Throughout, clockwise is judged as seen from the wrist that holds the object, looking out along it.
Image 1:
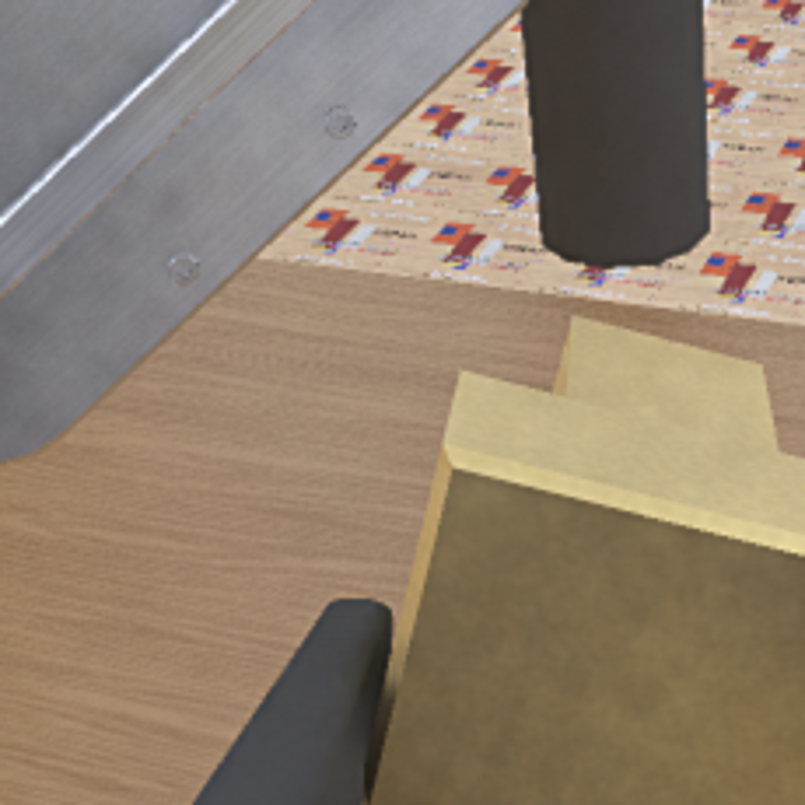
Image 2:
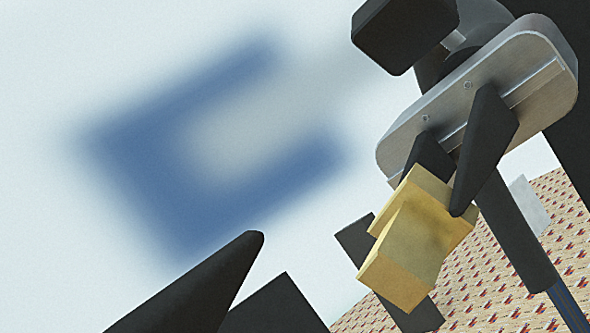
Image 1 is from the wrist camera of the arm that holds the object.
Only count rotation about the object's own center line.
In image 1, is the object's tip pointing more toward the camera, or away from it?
Away
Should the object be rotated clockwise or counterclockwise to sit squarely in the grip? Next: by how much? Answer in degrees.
15° counterclockwise
